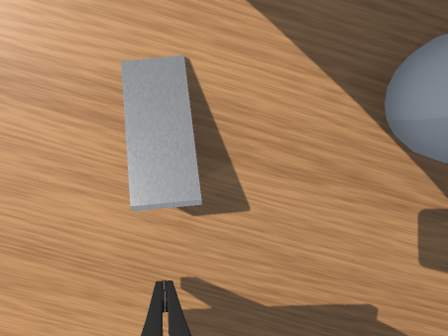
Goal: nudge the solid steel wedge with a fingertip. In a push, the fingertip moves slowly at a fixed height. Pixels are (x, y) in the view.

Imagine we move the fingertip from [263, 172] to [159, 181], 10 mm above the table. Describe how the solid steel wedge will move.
It slides, and turns clockwise by about 35° (seen from above).
